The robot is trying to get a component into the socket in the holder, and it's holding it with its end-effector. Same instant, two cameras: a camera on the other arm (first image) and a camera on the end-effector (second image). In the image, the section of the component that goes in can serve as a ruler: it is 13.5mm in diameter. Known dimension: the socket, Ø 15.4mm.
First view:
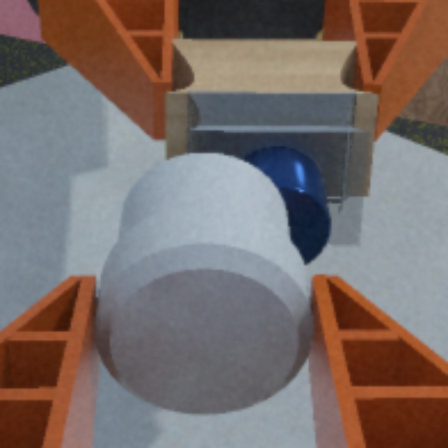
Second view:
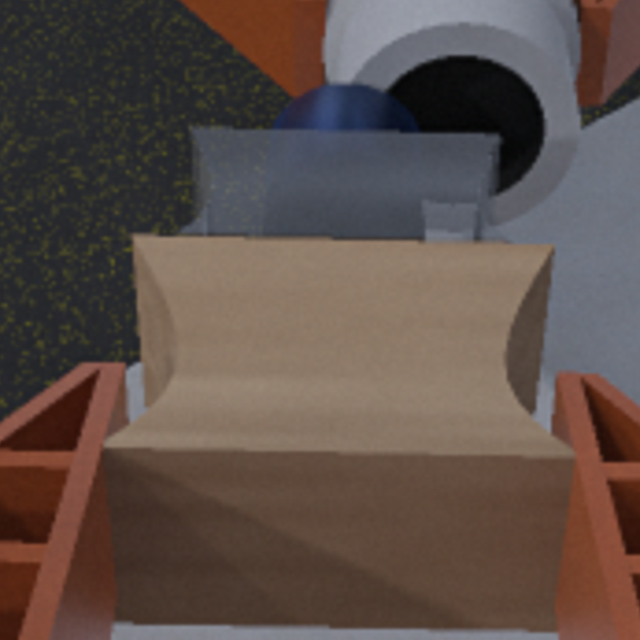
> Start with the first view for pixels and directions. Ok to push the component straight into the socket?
Not yet. Swing the component's rear end 3.3° towards the camera, pivoting on its tip. Shift the component 10 mm left and 2 mm towards the camera. Then guide it straight in.

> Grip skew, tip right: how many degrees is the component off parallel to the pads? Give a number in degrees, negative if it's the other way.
0.0
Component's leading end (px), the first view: (280, 230)
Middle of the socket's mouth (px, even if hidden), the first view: (204, 225)
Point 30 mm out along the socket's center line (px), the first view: (204, 117)
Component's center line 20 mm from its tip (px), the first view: (272, 162)
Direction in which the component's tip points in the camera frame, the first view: [0.02, 0.49, -0.87]
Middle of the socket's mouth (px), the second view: (458, 131)
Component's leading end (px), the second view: (345, 143)
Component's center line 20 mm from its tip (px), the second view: (342, 285)
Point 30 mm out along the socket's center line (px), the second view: (475, 337)
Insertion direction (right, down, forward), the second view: [0.00, -0.58, 0.82]
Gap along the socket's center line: 1 mm
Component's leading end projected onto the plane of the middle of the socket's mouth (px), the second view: (345, 140)
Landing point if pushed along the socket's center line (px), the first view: (280, 233)
